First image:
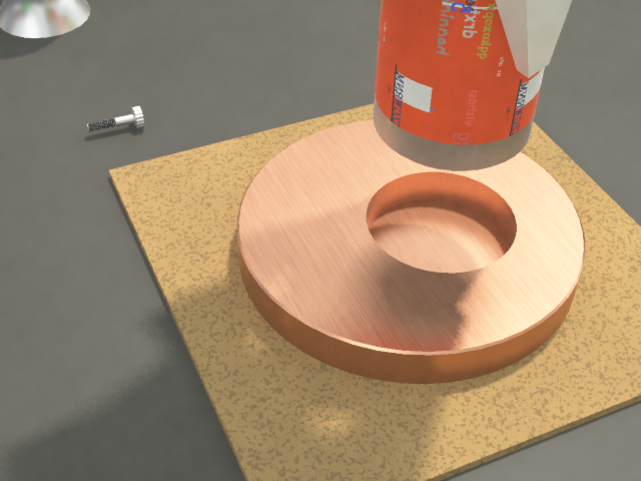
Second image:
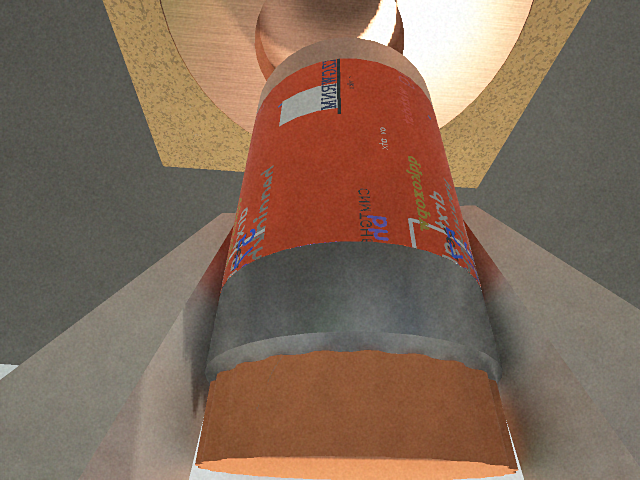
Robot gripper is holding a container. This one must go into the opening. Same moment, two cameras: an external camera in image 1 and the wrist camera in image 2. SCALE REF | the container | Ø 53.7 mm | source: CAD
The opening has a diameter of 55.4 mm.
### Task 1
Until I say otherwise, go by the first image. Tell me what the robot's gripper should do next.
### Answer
Shift the container 1.2 mm to the right and 5.2 mm toward the viewer. Then push it straight in.
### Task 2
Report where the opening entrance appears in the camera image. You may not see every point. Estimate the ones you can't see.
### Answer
[441, 219]
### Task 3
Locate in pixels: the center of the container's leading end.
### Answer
[450, 125]
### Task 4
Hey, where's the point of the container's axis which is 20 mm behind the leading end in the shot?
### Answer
[457, 76]
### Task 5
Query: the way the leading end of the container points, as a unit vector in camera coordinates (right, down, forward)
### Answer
[-0.02, 0.73, 0.69]
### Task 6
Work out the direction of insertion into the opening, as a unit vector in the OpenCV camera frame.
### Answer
[-0.02, 0.73, 0.69]
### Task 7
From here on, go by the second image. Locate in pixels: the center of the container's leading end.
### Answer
[343, 121]
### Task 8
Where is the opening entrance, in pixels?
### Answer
[329, 51]
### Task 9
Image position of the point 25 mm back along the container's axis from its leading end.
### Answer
[344, 177]
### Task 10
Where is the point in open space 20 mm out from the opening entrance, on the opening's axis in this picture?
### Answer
[328, 81]
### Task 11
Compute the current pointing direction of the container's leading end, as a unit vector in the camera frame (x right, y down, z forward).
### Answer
[0.02, -0.81, 0.58]
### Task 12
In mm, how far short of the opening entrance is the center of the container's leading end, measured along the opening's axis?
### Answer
38.6 mm
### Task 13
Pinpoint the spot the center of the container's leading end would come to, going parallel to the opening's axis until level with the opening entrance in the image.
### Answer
[341, 58]
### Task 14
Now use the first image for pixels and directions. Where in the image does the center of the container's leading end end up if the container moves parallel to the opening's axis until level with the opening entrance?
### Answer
[439, 209]
